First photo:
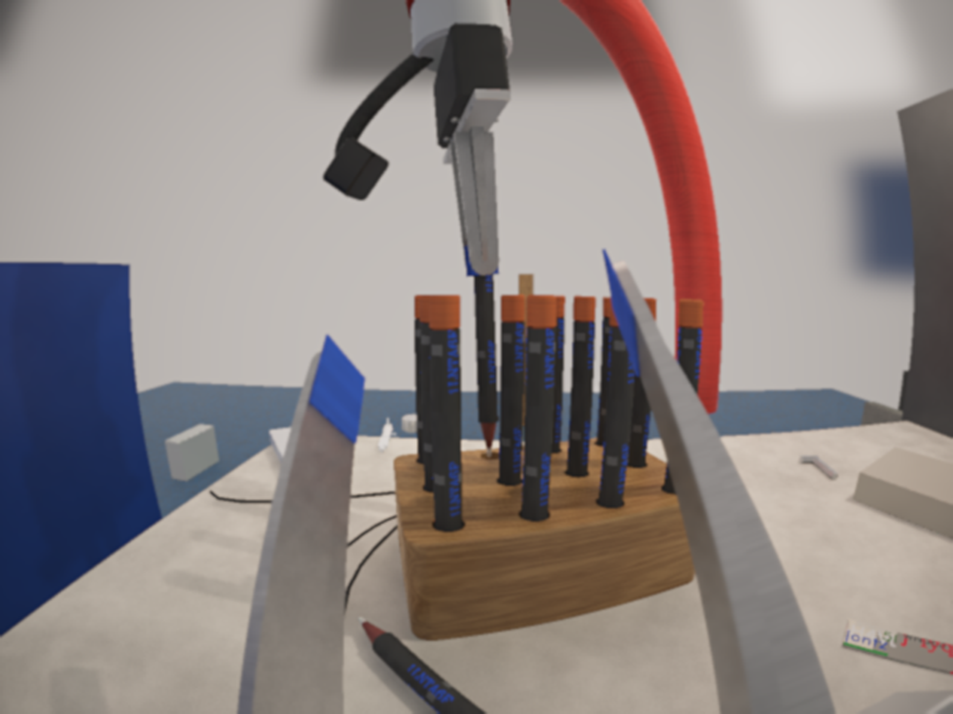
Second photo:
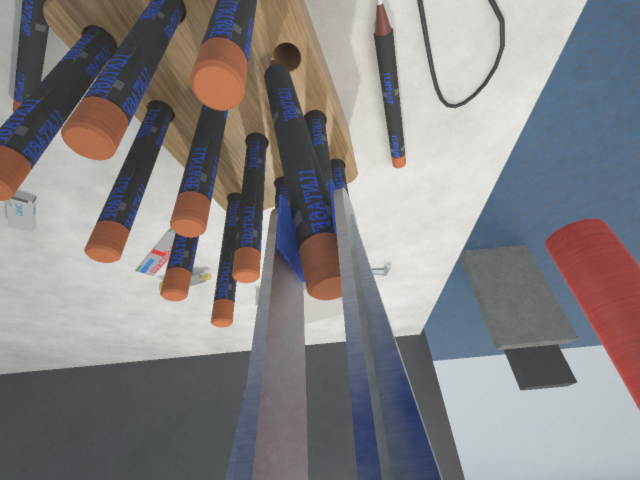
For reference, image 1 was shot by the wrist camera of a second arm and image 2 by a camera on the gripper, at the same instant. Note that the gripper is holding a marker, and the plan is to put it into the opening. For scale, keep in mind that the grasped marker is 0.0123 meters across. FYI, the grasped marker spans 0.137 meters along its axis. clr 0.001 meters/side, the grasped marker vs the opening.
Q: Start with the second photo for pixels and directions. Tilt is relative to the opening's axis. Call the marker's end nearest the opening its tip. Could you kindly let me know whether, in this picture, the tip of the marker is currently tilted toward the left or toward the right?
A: The tip is tilted toward the left.
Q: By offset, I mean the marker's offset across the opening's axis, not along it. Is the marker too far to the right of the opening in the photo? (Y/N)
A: N
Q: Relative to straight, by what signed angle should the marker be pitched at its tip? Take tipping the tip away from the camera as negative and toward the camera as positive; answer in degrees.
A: +4°
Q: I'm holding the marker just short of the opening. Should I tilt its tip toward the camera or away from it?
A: Toward the camera.
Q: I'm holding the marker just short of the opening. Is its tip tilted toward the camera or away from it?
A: Away from the camera.
